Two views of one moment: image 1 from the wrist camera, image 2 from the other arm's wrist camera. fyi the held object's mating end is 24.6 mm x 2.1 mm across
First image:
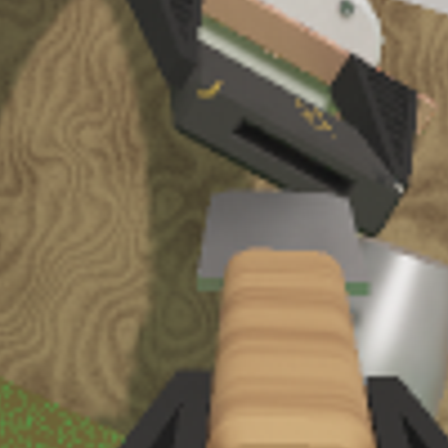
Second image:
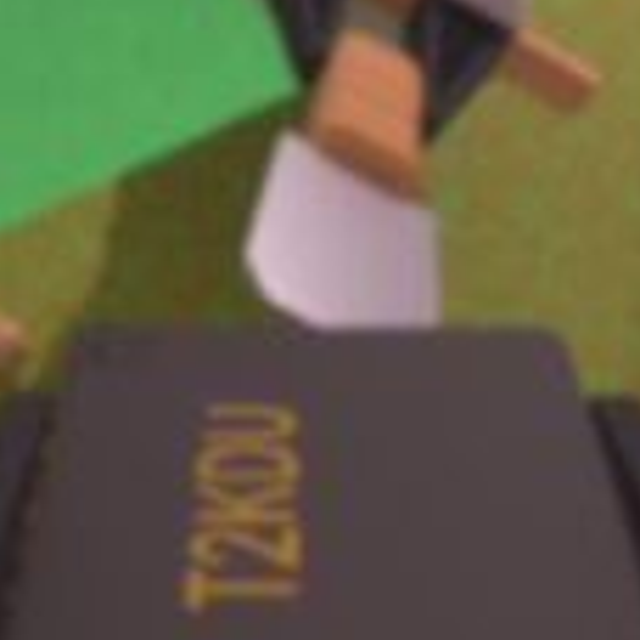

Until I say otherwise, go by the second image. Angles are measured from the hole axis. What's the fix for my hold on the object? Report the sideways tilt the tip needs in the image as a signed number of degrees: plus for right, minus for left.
4°
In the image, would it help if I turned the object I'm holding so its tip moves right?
Yes
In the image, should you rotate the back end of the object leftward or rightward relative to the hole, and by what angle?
Leftward, 4°
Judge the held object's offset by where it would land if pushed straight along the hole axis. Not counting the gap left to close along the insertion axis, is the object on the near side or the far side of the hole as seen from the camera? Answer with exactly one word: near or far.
far
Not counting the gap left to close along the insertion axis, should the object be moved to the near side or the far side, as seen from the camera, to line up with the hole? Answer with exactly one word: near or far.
near
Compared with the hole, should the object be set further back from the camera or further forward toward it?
Further forward
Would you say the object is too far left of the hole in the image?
No
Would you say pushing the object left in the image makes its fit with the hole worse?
No
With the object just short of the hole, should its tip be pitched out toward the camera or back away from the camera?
Back away from the camera
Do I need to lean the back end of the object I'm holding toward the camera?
Yes.
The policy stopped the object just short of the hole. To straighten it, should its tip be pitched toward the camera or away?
Its tip should be pitched away from the camera.
